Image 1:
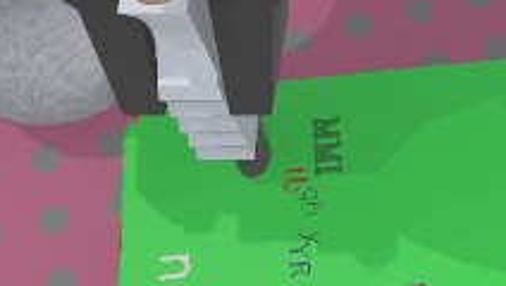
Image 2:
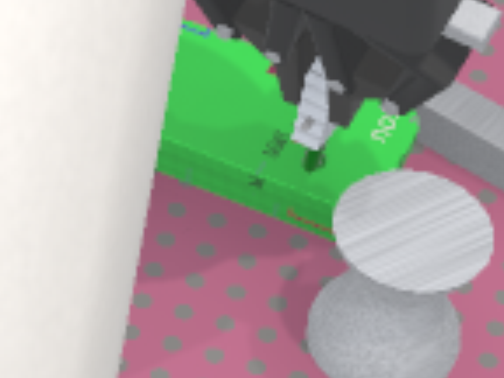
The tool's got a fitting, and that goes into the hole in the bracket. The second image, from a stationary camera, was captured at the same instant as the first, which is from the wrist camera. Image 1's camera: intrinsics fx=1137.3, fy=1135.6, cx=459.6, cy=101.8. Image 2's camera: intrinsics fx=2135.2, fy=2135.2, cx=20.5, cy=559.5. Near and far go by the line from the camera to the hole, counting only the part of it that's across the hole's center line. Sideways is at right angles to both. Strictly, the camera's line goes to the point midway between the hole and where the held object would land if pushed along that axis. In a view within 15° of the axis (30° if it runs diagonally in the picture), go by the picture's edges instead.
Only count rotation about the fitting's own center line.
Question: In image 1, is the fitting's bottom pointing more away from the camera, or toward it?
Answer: Away

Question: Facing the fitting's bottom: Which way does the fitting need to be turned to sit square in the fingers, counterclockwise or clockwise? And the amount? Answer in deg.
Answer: 0 degrees
